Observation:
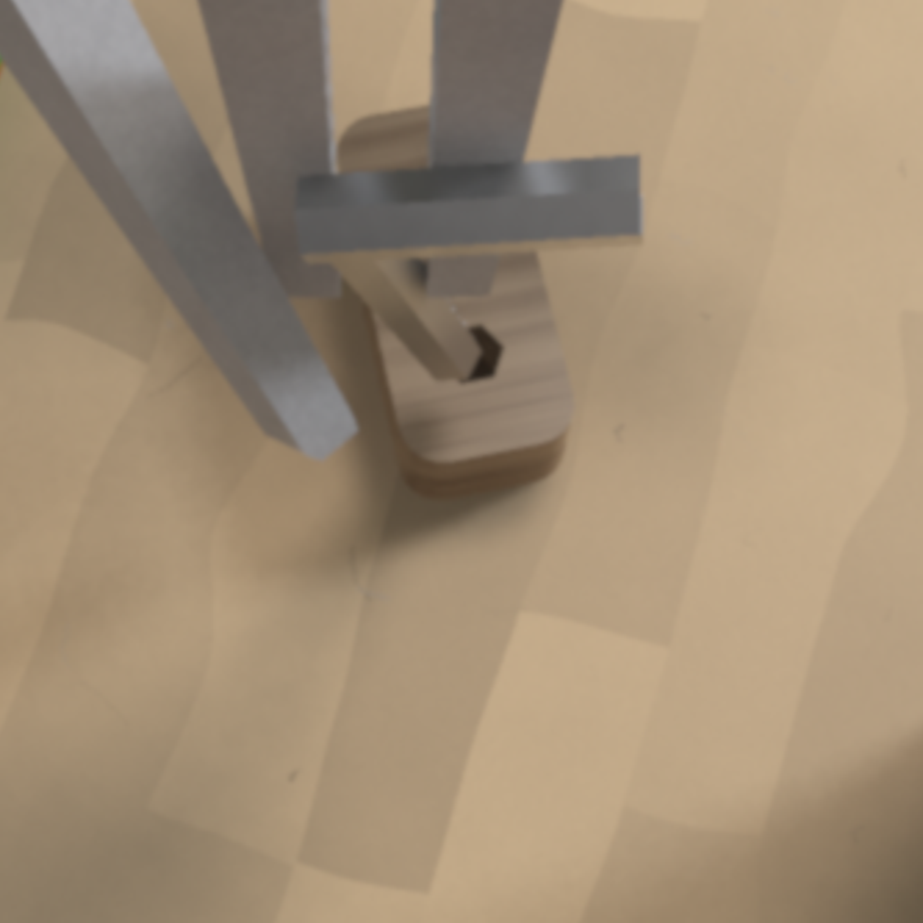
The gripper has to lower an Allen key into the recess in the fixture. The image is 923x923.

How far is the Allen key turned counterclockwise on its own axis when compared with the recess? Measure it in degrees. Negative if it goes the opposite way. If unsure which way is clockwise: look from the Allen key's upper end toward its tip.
-12
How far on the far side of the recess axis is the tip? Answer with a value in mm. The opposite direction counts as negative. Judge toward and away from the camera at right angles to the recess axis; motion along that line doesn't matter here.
-4
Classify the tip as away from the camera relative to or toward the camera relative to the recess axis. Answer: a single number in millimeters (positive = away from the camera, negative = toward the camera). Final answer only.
-4
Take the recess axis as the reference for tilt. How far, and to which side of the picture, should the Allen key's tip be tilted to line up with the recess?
8° to the left
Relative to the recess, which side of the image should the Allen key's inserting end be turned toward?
Left
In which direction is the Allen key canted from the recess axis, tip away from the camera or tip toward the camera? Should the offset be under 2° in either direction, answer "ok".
away
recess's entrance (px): (471, 354)
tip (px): (450, 353)
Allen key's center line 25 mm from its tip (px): (416, 308)
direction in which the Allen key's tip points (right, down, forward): [0.13, -0.01, 0.99]
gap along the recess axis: 9 mm
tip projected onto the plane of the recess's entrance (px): (448, 389)
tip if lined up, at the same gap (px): (475, 316)
